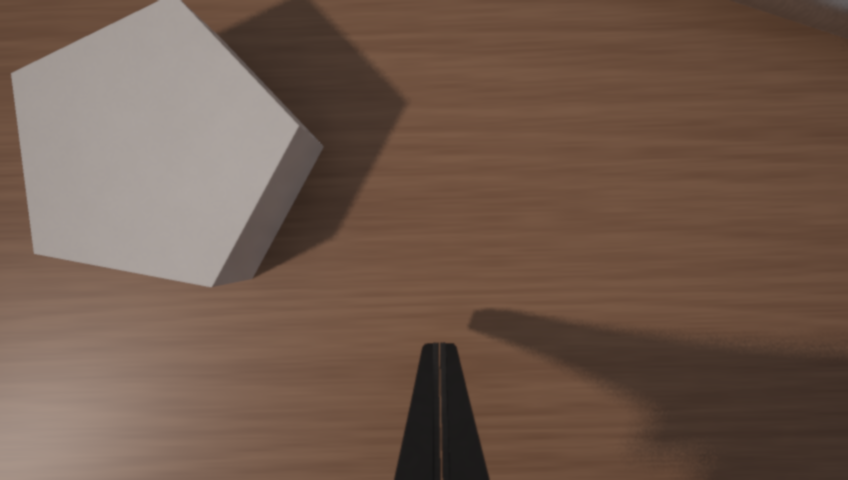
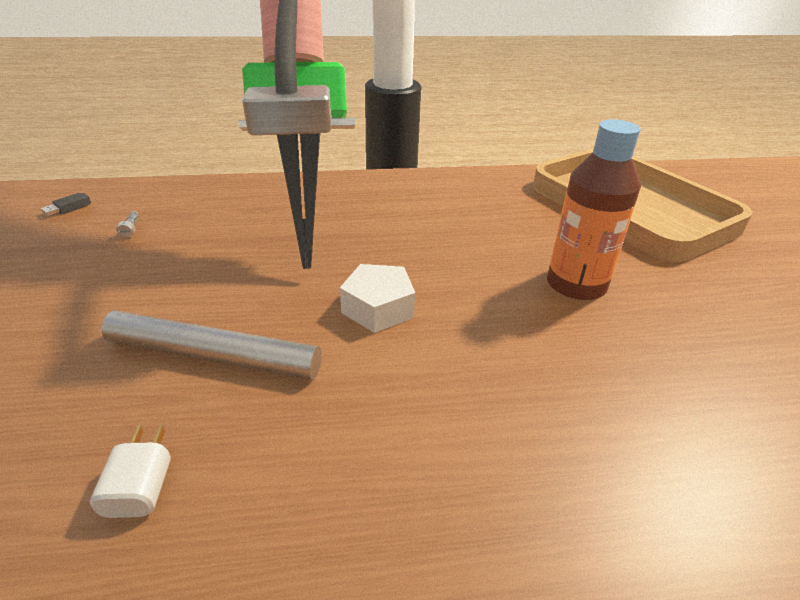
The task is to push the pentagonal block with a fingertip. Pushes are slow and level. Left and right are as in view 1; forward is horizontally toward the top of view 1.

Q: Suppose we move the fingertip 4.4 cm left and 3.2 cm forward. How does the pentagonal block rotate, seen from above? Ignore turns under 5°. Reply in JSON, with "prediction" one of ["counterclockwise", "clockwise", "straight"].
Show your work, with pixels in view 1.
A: The push goes from [439, 349] to [233, 200].
In view 1, it goes mostly left.
The center of mass is at [174, 155].
The push's line passes through the center of mass.
Pushing left, through the center of mass, slides it with almost no turn.
Answer: {"prediction": "straight"}
